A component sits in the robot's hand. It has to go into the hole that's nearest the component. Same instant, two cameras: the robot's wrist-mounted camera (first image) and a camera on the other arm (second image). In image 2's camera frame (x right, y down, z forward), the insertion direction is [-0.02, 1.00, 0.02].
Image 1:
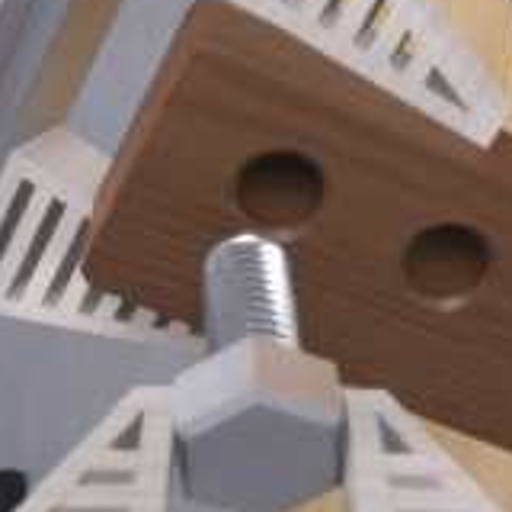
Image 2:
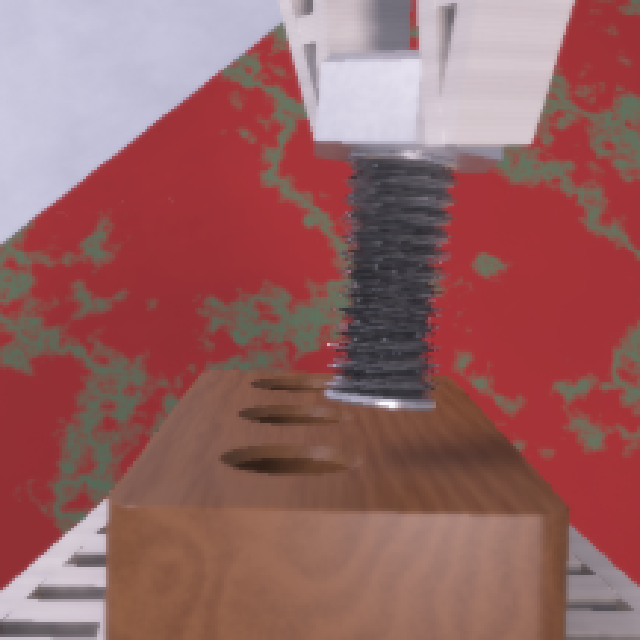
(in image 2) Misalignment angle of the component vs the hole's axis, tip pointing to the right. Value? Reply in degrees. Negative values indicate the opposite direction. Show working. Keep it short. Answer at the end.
Tip at (380, 403)
30 mm back along its center line: (407, 115)
If it were straight, that would be at (387, 111)
The difference has a component of 21.1 px to the right
At about 9.72 px/mm, that's 21.1 / 9.72 = 2.2 mm
Its back end leans asin(2.2 / 30) = 4° that way, so its tip points to the left
=> -4
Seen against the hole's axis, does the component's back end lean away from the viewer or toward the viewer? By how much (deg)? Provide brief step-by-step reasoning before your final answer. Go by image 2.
If it were straight, the component would be seen about 81° from end-on
It's seen about 85° from end-on
Its back end leans 85 - 81 = 4° away from the viewer, so its tip points toward the viewer
=> away, 4°
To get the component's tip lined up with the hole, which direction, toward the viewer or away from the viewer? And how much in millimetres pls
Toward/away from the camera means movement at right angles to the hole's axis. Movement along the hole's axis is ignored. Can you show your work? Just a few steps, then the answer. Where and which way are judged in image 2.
Image 2: tip at (380, 403), hole at (291, 458)
Image 1: tip at (246, 268), hole at (280, 196)
Let g be the gap along the axis, d the offset away from image 2's camera, and s the offset to the right in image 2
s ≈ 9.0 mm
In image 2 it looks 5.7 mm out along the axis: 0.98 g + 0.21 d - 0.01 s = 5.7
In image 1 it looks -5.3 mm across the axis (right is positive): 0.84 d - 0.54 s = -5.3
Solving: g = 6.0 mm, d = -0.5 mm
=> away, 0.5 mm
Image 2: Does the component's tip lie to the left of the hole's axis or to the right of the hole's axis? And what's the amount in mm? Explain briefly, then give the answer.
Tip at (380, 403), hole at (291, 458)
Gap along the axis ≈ 6.0 mm
Pushed straight in, it lands at (378, 462)
Its miss has a component of 87.8 px to the right
Scale that way ≈ 9.72 px/mm
Offset = 87.8 / 9.72 = 9.0 mm
=> right, 9.0 mm
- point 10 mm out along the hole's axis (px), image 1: (283, 233)
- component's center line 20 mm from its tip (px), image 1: (254, 371)
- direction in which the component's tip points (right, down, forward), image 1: [-0.06, -0.51, 0.86]
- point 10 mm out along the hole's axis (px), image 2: (293, 362)
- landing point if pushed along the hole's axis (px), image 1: (246, 244)
